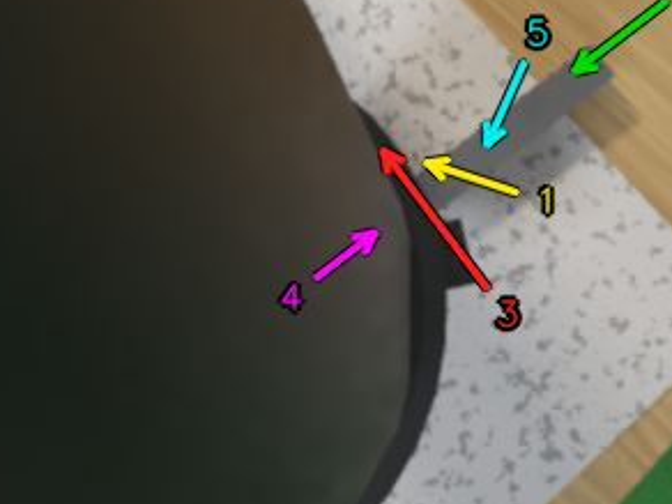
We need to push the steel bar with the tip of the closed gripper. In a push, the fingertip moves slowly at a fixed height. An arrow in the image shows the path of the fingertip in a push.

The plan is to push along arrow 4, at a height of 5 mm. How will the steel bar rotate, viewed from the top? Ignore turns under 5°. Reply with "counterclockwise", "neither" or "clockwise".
neither
